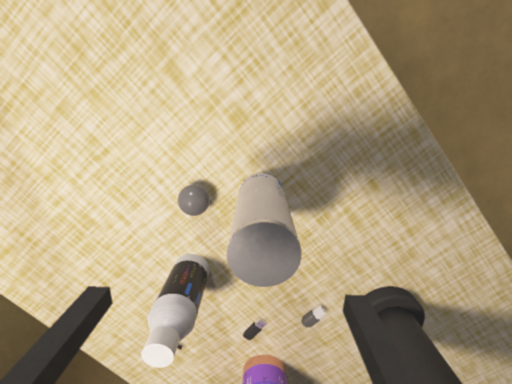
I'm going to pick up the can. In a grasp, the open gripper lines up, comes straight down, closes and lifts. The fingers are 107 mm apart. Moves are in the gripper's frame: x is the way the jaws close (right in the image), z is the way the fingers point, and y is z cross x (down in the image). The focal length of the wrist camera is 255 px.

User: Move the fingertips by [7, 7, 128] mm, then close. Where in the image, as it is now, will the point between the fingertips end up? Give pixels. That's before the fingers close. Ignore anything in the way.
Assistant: [250, 207]

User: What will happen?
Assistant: It's held firmly, and lifts cleanly.

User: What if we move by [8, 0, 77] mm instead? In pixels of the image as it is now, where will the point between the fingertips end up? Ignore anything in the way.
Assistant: [249, 224]

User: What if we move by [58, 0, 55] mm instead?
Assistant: [323, 241]
